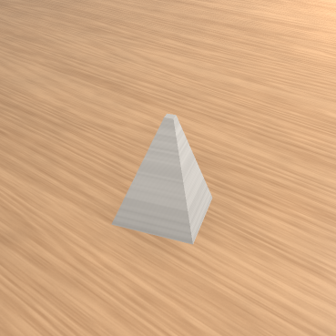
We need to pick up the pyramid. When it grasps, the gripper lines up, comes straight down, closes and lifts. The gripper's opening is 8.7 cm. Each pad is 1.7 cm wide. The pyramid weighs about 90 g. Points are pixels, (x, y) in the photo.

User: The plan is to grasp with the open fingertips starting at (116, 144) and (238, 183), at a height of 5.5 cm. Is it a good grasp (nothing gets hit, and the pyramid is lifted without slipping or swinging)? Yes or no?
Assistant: No
